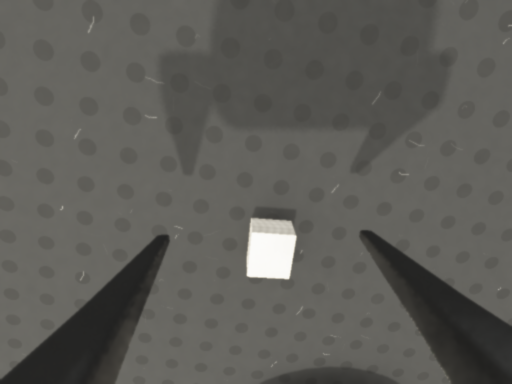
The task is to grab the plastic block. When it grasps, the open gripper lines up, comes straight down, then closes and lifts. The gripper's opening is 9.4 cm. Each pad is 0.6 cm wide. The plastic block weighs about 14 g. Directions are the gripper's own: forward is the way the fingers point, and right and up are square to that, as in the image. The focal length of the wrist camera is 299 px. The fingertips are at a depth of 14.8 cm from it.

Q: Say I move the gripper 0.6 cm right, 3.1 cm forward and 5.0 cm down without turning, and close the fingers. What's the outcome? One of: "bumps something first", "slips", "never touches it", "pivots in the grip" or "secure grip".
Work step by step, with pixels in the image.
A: Open fingertips: [197, 282] and [341, 277]
Their height above the table: 1.4 cm
Way in: clear.
Between the pads: nothing. They close 0.2 cm to the side of it.
Answer: never touches it

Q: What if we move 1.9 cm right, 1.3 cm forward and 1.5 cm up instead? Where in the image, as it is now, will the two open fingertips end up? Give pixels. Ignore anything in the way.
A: [209, 199] and [390, 196]
